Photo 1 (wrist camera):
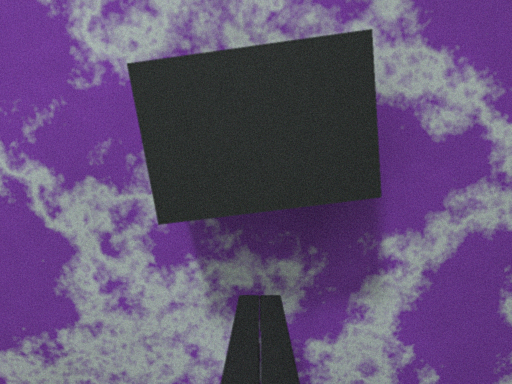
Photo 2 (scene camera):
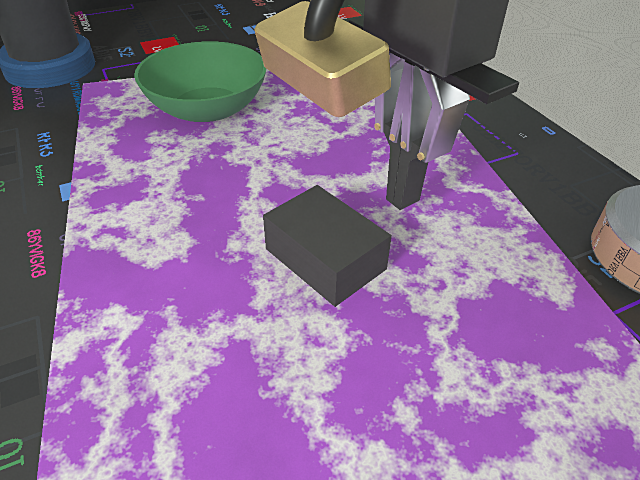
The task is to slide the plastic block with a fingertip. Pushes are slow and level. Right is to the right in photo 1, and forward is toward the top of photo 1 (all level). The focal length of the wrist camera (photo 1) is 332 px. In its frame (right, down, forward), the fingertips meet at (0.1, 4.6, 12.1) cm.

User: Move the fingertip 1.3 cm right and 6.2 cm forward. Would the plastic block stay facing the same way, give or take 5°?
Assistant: No

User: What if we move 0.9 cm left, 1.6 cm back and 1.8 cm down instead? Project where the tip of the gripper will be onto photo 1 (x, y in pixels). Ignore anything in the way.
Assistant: (239, 327)

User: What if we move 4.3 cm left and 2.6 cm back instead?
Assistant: (147, 380)

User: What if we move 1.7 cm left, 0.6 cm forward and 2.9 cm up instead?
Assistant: (200, 359)

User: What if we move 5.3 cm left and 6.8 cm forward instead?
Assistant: (98, 127)
